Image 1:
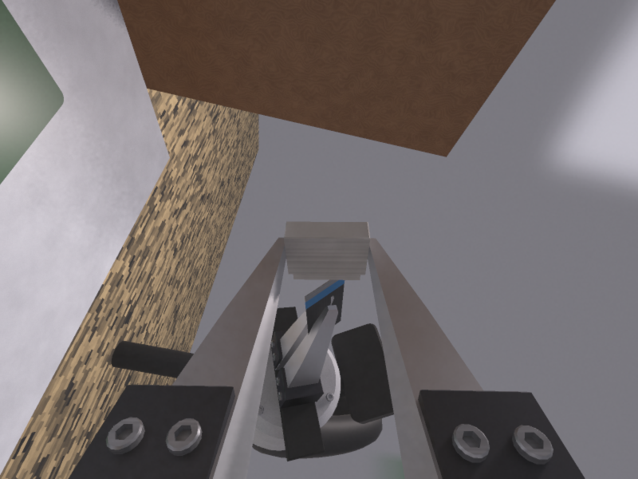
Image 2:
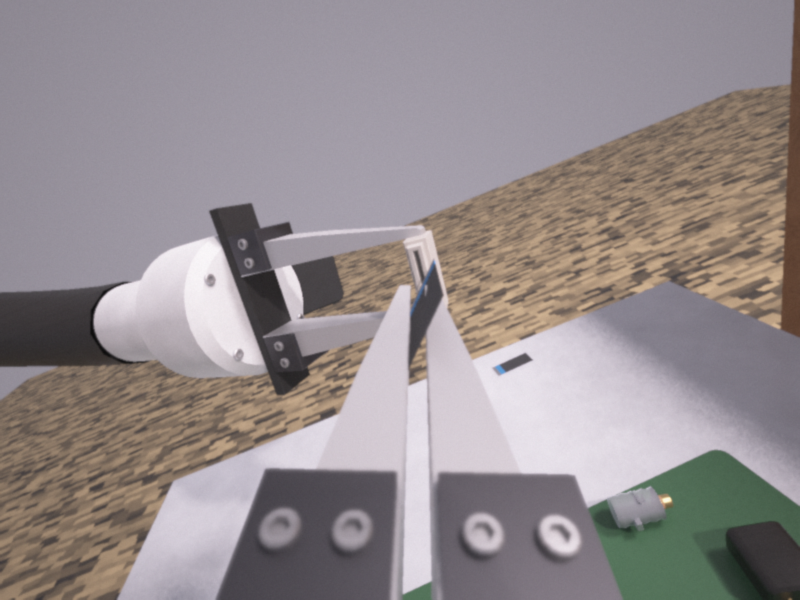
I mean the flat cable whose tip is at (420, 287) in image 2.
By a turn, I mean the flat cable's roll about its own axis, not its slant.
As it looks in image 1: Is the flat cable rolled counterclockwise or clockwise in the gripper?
Counterclockwise

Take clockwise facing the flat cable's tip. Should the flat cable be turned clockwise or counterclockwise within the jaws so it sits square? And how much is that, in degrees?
24° clockwise

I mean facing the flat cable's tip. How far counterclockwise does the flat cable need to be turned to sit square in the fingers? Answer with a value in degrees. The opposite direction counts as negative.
-24

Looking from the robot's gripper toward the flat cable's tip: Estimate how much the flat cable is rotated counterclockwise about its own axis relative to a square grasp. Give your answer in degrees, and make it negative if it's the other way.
-24

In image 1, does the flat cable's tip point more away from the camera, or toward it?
Toward

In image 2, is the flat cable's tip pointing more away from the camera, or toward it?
Away
